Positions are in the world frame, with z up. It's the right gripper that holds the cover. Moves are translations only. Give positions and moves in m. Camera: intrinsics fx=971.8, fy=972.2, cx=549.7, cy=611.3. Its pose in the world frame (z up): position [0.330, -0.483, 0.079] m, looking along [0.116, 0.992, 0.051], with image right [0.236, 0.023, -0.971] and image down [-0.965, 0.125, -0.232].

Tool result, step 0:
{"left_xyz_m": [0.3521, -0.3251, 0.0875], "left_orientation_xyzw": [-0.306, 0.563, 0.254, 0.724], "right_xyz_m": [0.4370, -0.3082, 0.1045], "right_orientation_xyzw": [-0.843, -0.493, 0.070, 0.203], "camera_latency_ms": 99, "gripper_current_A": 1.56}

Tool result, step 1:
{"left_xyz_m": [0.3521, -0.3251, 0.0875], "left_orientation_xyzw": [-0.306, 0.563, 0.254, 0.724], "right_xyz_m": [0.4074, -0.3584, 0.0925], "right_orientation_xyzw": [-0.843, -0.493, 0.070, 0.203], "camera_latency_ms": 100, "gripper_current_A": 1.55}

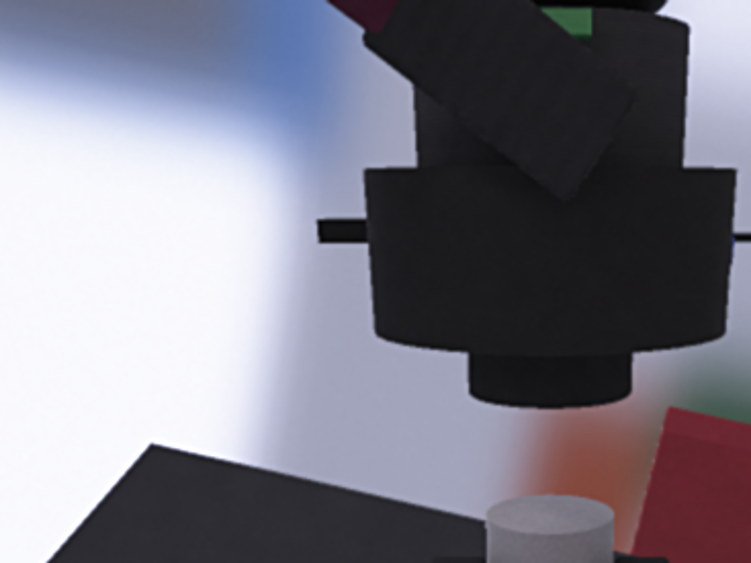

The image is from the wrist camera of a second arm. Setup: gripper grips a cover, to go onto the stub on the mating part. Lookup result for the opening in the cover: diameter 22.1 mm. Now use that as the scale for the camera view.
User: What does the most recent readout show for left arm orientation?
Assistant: [-0.306, 0.563, 0.254, 0.724]
